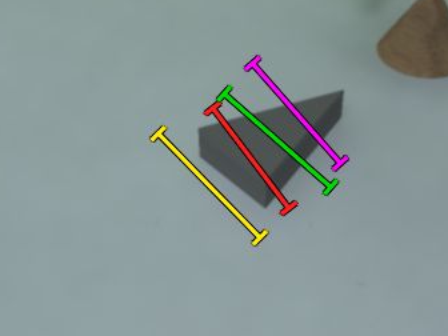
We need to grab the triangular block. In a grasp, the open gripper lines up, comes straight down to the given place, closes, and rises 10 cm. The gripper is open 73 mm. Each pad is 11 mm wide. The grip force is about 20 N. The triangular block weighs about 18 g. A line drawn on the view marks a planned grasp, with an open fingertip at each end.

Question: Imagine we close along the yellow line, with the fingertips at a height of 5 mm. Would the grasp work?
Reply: No
